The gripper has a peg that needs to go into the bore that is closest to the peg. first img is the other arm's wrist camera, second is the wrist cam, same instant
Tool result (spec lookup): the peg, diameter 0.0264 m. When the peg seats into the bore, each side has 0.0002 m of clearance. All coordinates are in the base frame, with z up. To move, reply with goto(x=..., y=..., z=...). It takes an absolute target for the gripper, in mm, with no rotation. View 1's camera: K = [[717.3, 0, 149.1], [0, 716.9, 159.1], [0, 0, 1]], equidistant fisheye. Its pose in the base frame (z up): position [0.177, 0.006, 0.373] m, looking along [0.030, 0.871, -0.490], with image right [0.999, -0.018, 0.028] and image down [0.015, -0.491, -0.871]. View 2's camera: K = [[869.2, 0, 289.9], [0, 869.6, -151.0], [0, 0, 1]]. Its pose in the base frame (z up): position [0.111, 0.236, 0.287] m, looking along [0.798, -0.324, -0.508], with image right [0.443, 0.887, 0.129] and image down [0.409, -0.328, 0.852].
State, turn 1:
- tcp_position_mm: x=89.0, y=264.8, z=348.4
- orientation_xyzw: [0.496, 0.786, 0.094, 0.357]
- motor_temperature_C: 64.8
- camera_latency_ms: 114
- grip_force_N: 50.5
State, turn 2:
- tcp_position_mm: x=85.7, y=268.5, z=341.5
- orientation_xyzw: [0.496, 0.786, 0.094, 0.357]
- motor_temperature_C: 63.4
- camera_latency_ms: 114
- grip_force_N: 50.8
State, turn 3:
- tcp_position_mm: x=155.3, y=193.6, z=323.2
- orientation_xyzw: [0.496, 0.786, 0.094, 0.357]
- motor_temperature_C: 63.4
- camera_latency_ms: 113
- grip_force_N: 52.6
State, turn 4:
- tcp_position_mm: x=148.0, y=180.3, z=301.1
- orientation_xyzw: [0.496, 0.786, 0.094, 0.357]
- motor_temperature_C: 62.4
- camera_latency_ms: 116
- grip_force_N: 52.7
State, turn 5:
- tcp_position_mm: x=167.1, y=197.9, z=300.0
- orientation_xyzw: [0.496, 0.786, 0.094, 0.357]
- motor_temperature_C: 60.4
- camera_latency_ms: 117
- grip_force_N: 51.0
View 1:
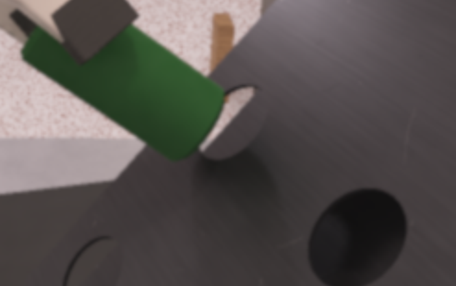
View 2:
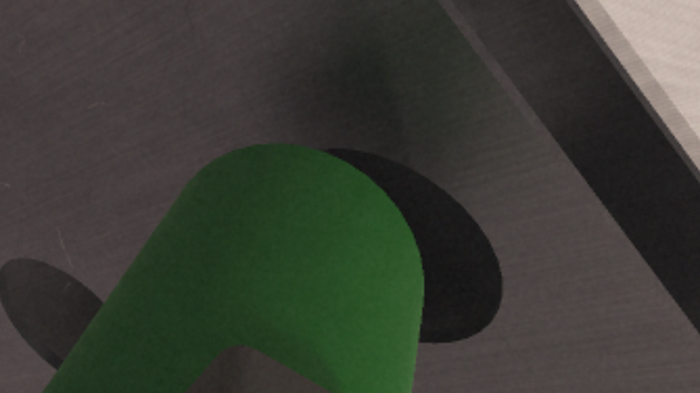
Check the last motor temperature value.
60.4 C

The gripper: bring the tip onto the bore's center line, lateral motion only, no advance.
goto(x=171.3, y=201.4, z=305.3)

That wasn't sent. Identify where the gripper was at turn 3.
x=155.3, y=193.6, z=323.2
